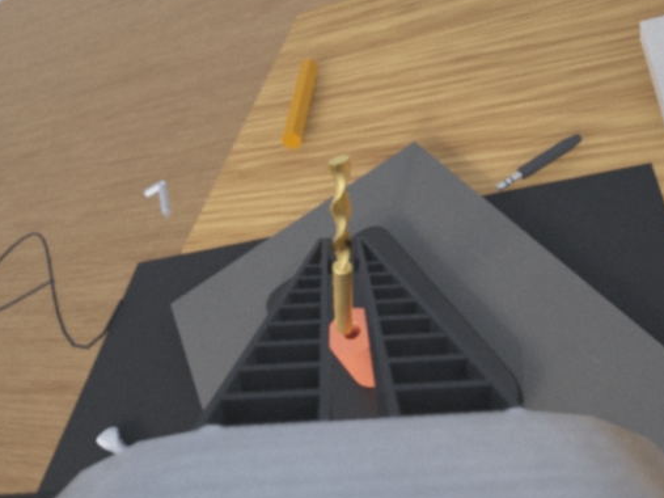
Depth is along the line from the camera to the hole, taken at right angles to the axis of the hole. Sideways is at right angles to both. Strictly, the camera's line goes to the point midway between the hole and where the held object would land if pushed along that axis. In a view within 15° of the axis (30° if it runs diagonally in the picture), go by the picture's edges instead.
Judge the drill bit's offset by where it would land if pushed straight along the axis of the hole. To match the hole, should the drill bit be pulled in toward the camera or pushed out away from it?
Pushed out
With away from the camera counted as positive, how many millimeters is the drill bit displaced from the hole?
-2 mm
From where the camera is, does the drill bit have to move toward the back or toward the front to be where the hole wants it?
back
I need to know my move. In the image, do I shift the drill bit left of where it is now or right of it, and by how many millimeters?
Right of it, 2 mm
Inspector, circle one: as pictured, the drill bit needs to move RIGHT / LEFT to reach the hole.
Right
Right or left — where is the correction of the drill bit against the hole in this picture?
Right
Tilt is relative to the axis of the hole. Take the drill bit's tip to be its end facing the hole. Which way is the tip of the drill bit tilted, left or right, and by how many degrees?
Left, 19 degrees
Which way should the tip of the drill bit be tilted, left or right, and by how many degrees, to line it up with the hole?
Right, 19 degrees
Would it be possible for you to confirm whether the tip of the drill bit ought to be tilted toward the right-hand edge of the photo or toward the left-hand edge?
It ought to be tilted toward the right-hand edge.
